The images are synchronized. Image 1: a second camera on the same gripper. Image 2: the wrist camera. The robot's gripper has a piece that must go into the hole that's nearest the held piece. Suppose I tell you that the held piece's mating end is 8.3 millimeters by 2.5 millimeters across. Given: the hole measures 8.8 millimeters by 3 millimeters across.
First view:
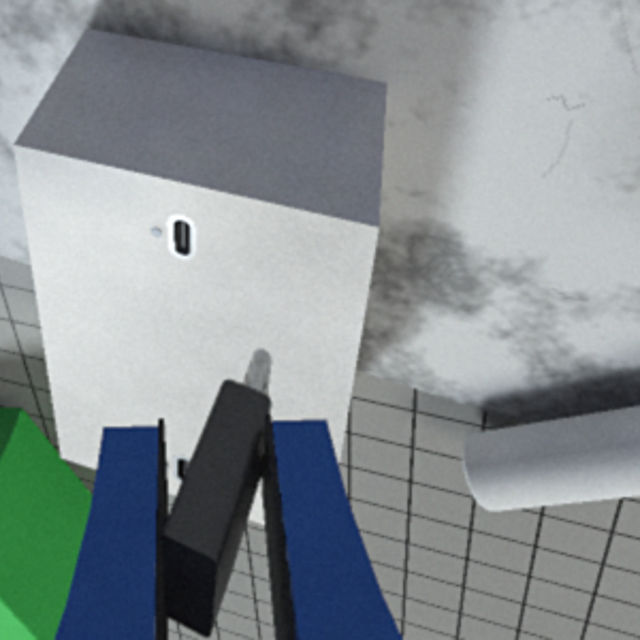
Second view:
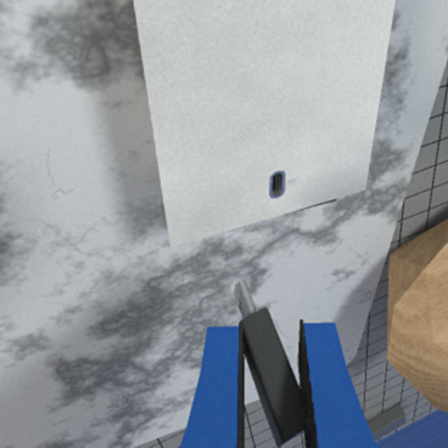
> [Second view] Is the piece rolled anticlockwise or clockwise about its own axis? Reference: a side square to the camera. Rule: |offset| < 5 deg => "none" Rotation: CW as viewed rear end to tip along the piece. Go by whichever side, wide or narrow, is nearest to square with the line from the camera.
clockwise
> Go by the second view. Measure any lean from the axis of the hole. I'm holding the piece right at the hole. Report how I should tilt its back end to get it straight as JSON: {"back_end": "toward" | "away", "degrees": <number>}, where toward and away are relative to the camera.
{"back_end": "toward", "degrees": 15}
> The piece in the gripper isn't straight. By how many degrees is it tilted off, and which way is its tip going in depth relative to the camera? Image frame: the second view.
15°, tip toward the camera
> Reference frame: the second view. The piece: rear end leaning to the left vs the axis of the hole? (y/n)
no
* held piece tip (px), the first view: [261, 373]
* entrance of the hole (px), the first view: [182, 237]
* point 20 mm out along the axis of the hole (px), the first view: [142, 361]
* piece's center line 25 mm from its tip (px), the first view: [190, 573]
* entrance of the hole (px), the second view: [277, 184]
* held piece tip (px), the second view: [239, 286]
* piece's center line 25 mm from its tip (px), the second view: [291, 427]
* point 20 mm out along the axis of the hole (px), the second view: [308, 251]
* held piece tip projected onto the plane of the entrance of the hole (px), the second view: [218, 213]
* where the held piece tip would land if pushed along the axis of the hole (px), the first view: [284, 242]
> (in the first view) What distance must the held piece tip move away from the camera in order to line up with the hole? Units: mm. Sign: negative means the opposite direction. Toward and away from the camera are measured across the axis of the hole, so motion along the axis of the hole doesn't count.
7
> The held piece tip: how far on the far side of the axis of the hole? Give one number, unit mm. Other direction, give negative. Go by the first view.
-7
